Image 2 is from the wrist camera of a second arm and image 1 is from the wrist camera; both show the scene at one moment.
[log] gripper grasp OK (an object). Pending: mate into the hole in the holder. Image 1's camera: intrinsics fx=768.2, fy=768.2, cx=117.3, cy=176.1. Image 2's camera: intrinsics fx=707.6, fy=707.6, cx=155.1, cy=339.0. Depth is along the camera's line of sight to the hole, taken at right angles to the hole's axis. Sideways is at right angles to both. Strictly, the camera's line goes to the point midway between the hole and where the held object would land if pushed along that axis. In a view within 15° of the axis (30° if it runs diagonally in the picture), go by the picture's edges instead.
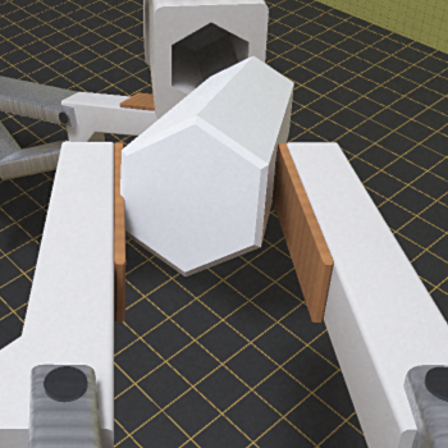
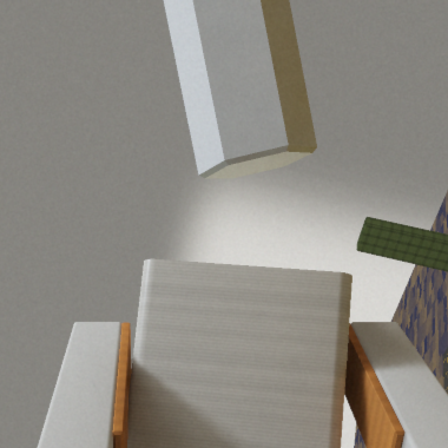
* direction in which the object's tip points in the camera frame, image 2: [0.20, 0.98, 0.06]
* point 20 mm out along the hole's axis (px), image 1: x=217, y=92
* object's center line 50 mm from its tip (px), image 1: x=227, y=139
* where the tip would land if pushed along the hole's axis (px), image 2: x=246, y=296
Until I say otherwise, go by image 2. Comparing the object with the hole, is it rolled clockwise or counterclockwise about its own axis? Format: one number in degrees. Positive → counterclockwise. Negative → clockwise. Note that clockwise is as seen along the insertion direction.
-2
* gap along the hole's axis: 28.1 mm
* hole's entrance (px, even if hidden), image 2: x=246, y=288
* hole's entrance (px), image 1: x=209, y=64
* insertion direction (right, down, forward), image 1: [0.00, -0.50, 0.86]
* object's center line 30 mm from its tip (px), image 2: x=229, y=21
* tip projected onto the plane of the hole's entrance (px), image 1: x=235, y=63
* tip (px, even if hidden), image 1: x=249, y=103
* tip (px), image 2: x=258, y=165
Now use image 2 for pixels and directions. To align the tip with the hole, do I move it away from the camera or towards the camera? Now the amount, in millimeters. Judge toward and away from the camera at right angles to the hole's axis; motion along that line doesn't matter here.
towards, 7.5 mm
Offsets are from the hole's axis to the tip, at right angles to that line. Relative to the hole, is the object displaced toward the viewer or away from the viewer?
Away from the viewer
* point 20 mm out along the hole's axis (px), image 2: x=255, y=189
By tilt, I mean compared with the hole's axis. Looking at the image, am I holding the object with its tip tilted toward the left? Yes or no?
No
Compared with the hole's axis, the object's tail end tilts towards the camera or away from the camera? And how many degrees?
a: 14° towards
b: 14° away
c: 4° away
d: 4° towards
a
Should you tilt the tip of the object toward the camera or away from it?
toward
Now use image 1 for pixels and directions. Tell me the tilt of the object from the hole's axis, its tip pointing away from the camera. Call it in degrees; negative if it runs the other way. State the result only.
+20
